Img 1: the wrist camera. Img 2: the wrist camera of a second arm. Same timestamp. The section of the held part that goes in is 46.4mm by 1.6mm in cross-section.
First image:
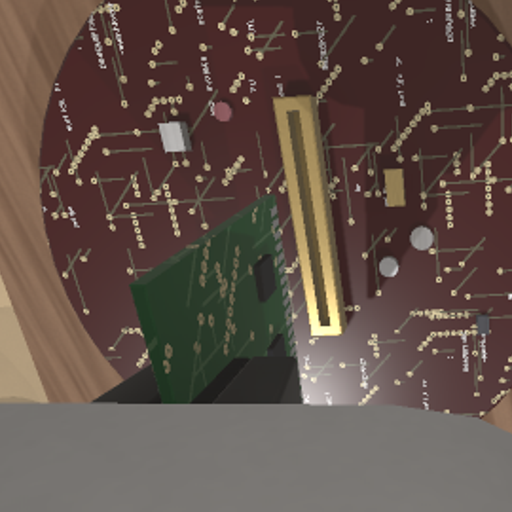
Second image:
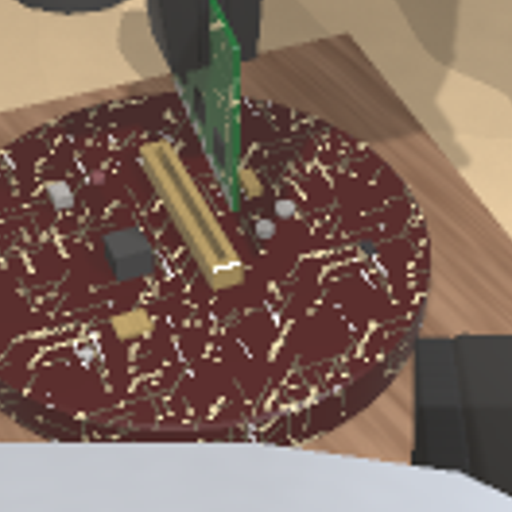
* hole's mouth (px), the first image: [310, 226]
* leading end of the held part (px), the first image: [288, 320]
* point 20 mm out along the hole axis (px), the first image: [288, 239]
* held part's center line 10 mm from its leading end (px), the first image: [274, 342]
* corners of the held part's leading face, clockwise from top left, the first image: [266, 196], [275, 196], [306, 421], [298, 421]
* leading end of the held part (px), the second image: [204, 143]
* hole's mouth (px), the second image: [188, 201]
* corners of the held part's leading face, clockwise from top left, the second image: [172, 81], [178, 79], [238, 210], [231, 212]
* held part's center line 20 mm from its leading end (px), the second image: [203, 79]
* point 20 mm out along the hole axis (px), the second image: [185, 140]
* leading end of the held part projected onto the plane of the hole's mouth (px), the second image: [208, 234]
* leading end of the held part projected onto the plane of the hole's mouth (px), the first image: [319, 285]
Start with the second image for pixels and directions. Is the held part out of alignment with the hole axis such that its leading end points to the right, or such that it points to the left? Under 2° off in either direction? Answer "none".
none
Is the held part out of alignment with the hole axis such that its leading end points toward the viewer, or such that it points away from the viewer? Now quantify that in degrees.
away, 6°
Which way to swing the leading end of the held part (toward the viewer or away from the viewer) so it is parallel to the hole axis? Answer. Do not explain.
toward
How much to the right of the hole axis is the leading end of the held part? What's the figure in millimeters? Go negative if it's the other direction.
4
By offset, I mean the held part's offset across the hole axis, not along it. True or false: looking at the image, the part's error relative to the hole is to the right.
True
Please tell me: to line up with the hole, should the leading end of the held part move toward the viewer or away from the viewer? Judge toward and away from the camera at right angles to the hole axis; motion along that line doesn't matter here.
away
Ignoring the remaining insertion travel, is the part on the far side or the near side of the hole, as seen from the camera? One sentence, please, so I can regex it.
It is on the near side.
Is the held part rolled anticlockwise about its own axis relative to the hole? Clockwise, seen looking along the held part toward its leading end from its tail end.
no
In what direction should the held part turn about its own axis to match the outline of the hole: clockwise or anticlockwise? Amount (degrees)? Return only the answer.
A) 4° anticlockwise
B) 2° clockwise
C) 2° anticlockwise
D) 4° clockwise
A
